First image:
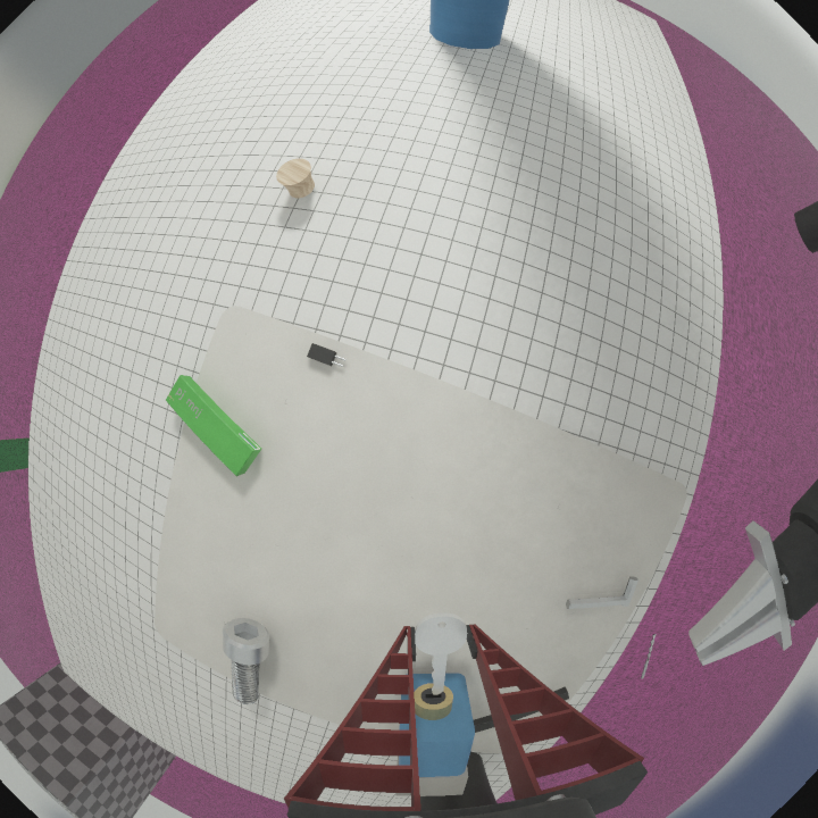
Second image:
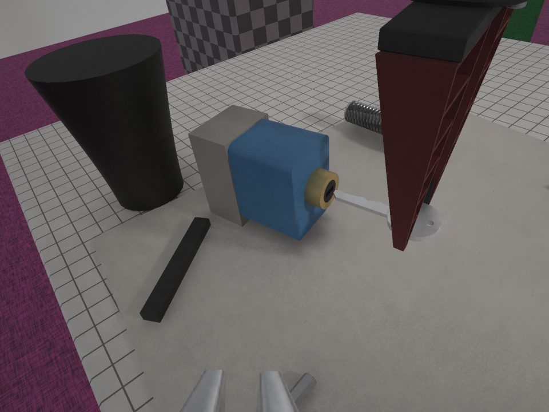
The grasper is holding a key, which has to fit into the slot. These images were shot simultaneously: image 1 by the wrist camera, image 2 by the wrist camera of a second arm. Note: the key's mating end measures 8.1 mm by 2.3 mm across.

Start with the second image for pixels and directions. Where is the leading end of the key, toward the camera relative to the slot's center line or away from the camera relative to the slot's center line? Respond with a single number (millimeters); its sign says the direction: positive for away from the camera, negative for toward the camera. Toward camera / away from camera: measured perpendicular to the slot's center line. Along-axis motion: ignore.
-1.4
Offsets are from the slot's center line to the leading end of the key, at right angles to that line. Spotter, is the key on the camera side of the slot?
Yes
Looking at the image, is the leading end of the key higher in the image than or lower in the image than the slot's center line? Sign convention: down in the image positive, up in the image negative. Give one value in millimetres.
-0.1
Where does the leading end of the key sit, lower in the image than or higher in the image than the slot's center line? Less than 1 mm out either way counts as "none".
none
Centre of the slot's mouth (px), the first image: [433, 696]
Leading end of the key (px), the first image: [435, 693]
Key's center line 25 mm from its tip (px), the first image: [438, 663]
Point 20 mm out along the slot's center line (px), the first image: [435, 673]
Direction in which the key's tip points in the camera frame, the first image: [-0.02, 1.00, 0.00]
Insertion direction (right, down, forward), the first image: [-0.02, 1.00, 0.00]
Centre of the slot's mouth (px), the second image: [329, 191]
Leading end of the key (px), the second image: [334, 192]
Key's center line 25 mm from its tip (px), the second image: [375, 206]
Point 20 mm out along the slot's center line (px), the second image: [361, 202]
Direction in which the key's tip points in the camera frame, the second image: [-0.81, -0.32, 0.49]
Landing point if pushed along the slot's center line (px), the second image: [328, 190]
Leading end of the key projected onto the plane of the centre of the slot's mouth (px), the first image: [435, 697]
